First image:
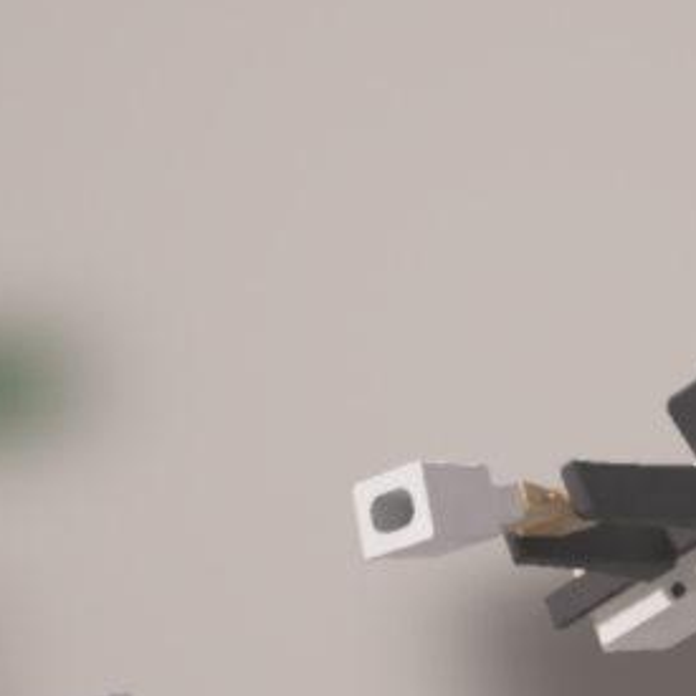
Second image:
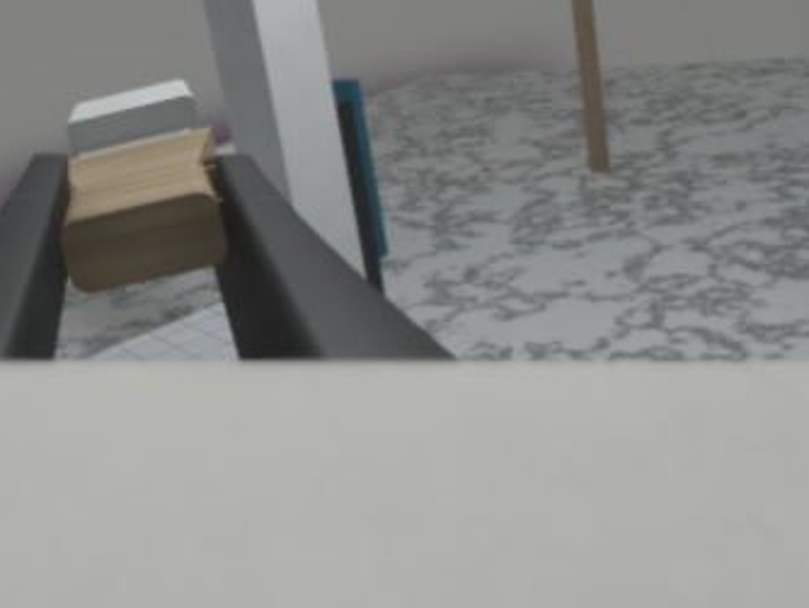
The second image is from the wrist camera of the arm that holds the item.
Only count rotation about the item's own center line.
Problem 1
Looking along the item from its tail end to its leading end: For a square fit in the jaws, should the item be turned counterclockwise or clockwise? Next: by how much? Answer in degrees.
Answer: 14 degrees clockwise

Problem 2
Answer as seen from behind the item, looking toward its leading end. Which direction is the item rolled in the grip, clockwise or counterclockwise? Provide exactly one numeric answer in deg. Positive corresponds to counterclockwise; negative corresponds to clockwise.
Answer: 14

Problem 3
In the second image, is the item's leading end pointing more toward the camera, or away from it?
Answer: Away

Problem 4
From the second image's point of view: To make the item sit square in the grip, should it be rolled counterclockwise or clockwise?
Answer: Clockwise

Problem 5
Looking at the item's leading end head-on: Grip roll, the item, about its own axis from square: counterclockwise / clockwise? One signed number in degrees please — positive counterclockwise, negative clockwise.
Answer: -14
